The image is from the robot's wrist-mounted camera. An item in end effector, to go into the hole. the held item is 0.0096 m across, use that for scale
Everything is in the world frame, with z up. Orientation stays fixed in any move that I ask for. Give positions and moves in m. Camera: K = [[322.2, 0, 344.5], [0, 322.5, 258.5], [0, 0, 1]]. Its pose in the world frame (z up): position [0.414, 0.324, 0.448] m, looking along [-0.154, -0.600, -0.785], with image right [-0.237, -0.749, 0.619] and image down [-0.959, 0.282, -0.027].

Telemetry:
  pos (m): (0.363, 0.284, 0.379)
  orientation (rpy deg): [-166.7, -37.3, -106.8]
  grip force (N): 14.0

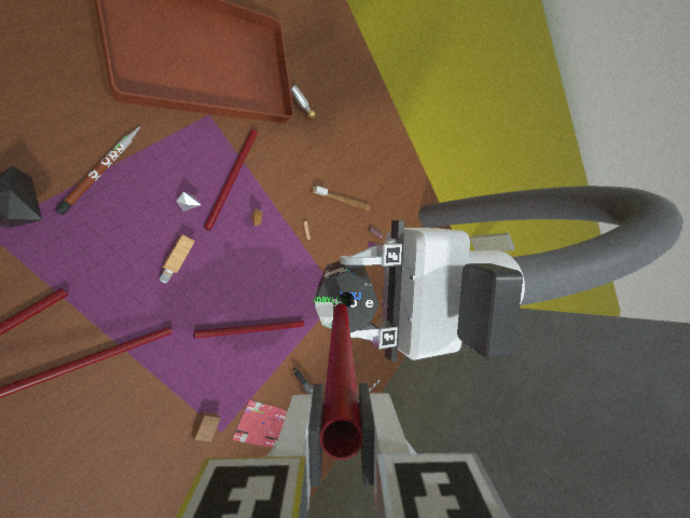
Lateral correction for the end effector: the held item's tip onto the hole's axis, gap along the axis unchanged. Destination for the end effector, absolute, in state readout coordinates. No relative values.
(0.369, 0.279, 0.383)
